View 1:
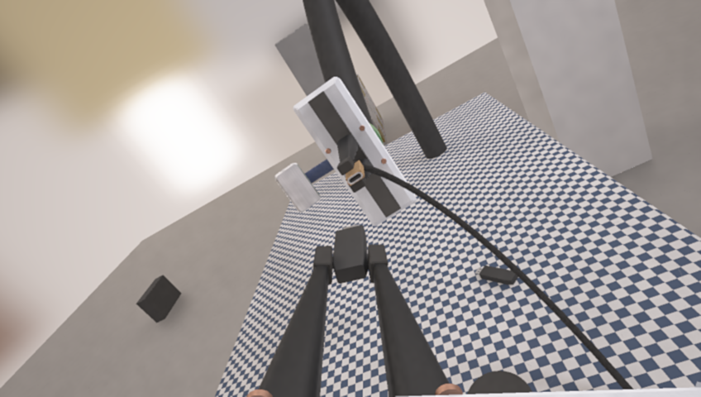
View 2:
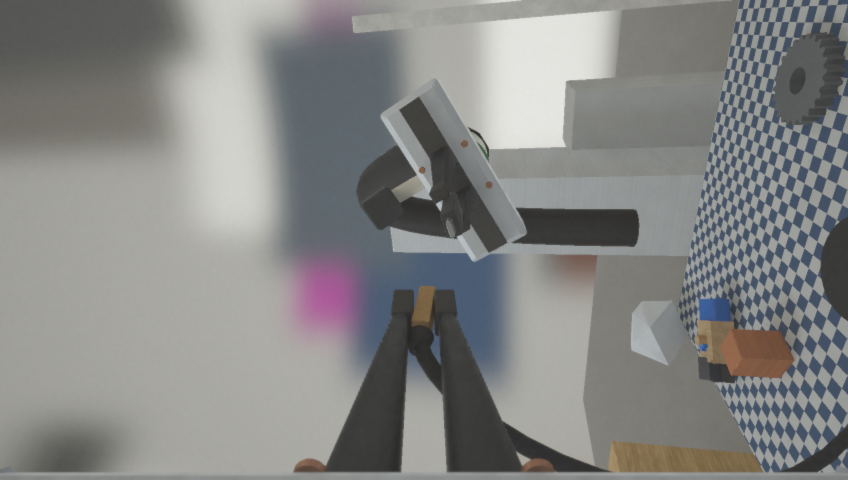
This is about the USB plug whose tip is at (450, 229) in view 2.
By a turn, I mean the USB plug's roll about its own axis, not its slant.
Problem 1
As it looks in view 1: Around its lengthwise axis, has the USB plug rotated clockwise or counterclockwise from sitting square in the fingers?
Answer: Counterclockwise
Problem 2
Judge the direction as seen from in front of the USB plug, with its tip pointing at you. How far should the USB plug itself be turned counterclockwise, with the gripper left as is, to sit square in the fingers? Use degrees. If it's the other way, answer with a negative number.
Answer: +13
